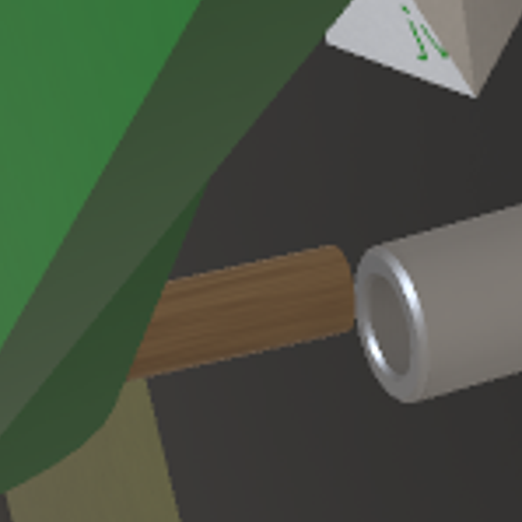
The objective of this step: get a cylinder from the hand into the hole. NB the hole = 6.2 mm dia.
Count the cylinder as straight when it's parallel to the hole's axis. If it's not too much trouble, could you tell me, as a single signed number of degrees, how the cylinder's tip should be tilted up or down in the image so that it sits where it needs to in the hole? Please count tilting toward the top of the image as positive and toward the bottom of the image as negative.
+3°
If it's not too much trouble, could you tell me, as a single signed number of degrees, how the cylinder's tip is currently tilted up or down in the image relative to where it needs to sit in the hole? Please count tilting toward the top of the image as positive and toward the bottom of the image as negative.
-3°
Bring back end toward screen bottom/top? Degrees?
Toward screen bottom, 3°
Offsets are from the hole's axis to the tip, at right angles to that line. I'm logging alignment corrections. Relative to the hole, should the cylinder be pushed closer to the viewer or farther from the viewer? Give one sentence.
It should be pushed closer to the viewer.
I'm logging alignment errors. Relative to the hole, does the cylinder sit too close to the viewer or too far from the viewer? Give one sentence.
It sits too far from the viewer.
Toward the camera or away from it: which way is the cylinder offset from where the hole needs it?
Away
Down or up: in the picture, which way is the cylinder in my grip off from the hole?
up
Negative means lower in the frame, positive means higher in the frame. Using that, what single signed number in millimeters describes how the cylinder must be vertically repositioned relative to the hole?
-3.1 mm
